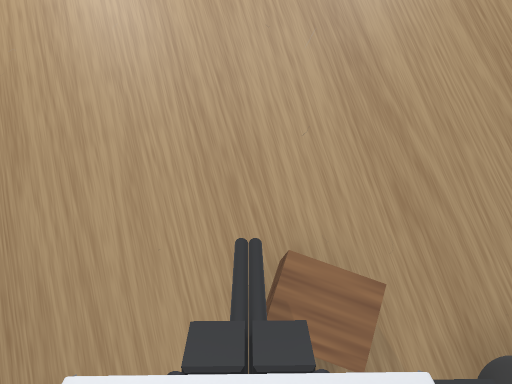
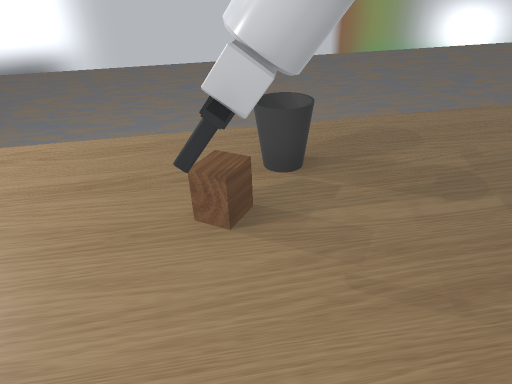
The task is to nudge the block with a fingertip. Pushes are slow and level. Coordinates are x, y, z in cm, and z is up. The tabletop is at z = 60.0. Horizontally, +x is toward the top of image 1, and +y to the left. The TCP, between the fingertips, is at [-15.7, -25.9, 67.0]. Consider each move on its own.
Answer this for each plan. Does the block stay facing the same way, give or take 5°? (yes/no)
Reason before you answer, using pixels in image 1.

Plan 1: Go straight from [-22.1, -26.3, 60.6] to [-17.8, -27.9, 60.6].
Center of mass: [314, 308]
Path: [255, 381] to [281, 300]
Looking along the push, its line passes 1.6 cm left of the center of mass.
Pushing on the left turns it clockwise.
Answer: no

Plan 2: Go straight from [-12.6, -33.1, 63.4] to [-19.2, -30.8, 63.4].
Center of mass: [314, 308]
Path: [379, 203] to [344, 330]
Looking along the push, its line passes 1.7 cm left of the center of mass.
Pushing on the left turns it clockwise.
Answer: no
